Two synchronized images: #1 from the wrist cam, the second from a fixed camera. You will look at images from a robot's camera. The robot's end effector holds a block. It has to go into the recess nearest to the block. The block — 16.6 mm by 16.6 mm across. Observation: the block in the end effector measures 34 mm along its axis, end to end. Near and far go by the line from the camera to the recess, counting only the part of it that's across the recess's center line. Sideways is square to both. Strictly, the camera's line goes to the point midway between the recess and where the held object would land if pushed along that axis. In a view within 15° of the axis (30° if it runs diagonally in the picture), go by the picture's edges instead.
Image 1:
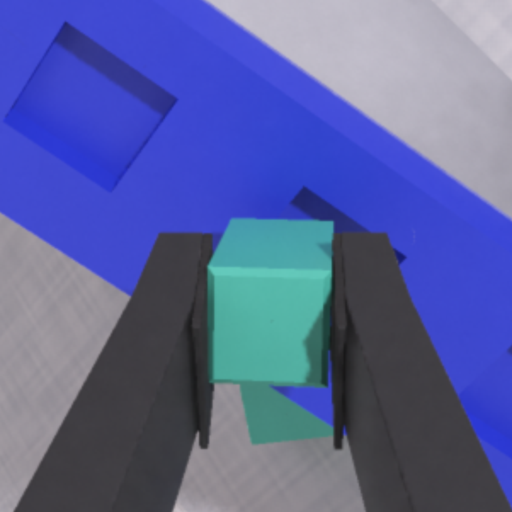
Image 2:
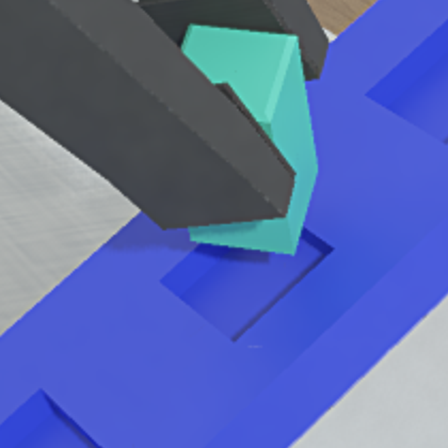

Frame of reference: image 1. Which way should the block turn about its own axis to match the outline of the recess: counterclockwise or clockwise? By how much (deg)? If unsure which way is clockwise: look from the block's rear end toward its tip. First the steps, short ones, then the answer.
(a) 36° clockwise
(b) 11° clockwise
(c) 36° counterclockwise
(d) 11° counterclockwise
Across its tip, its midline runs from (237, 266) to (326, 269)
Matched to the recess, that would run from (246, 241) to (317, 294)
So it's rolled about 36° counterclockwise
=> a

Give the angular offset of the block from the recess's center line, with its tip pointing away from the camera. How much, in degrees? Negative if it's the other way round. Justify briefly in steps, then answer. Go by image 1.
If it were straight, the block would be seen about 31° from end-on
It's seen about 14° from end-on
Its rear end leans 31 - 14 = 17° toward the camera, so its tip points away from the camera
=> +17

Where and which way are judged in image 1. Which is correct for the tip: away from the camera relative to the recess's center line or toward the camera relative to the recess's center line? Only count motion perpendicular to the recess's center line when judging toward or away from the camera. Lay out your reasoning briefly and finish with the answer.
Image 1: tip at (281, 267), recess at (317, 265)
Image 2: tip at (256, 208), recess at (245, 265)
Let g be the gap along the axis, d the offset away from image 1's camera, and s the offset to the right in image 1
s ≈ -5.8 mm
In image 1 it looks 1.3 mm out along the axis: 0.51 g + 0.86 d + 0.03 s = 1.3
In image 2 it looks 6.6 mm out along the axis: 0.73 g + 0.51 d - 0.47 s = 6.6
Solving: g = 7.0 mm, d = -2.4 mm
=> Toward
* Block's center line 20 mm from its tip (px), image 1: (274, 300)
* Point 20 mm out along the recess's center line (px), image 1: (308, 330)
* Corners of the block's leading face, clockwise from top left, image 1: (238, 223), (327, 225), (325, 311), (237, 308)
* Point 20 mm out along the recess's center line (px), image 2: (195, 183)
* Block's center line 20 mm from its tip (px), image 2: (240, 129)
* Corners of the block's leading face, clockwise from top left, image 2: (223, 166), (311, 177), (290, 252), (199, 240)
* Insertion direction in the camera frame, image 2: [0.36, 0.71, 0.60]
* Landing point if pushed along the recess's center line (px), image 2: (273, 237)
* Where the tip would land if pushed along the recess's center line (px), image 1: (286, 246)

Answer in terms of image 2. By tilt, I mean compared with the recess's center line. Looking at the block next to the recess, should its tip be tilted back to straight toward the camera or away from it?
Its tip should be tilted back toward the camera.

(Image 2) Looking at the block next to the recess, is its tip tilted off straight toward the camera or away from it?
Its tip is tilted off away from the camera.
